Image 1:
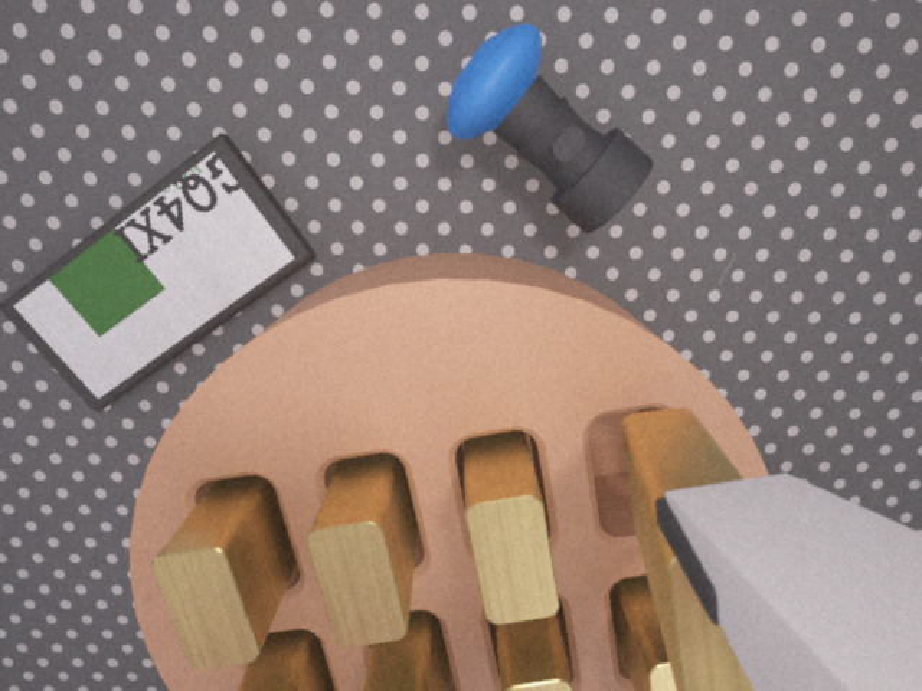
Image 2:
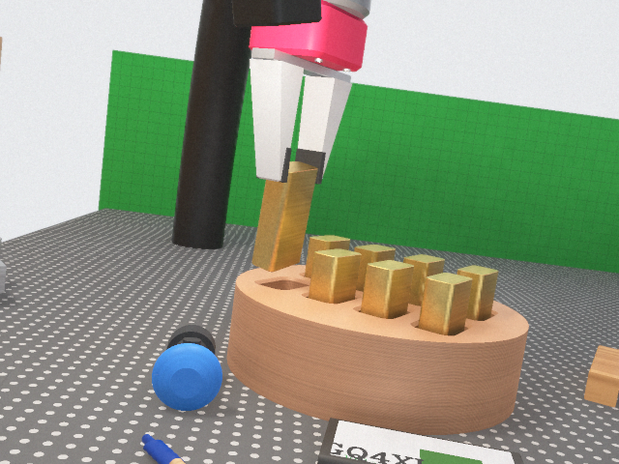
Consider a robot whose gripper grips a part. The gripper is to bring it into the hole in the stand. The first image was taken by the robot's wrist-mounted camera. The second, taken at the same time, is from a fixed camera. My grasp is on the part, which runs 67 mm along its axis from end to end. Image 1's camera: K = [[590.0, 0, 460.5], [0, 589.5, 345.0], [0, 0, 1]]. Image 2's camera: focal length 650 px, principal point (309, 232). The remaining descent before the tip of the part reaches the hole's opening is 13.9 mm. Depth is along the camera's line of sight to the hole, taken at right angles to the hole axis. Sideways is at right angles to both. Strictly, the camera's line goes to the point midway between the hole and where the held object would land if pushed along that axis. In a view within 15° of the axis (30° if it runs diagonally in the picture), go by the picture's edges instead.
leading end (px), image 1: (664, 474)
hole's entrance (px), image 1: (637, 477)
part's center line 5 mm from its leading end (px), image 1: (668, 482)
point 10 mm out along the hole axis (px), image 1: (648, 496)
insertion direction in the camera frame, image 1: [-0.01, -0.28, 0.96]
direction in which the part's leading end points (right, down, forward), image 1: [0.16, -0.18, 0.97]
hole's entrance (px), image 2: (284, 282)
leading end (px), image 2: (276, 262)
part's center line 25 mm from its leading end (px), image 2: (282, 228)
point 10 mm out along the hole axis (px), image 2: (286, 268)
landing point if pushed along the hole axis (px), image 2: (273, 282)
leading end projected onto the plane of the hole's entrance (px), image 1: (648, 450)
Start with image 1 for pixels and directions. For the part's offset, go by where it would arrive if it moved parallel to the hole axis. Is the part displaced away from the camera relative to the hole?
No
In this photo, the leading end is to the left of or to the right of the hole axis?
right
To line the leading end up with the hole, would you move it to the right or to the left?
left
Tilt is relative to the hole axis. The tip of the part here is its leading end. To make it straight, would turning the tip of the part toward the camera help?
Yes
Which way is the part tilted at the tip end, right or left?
Right
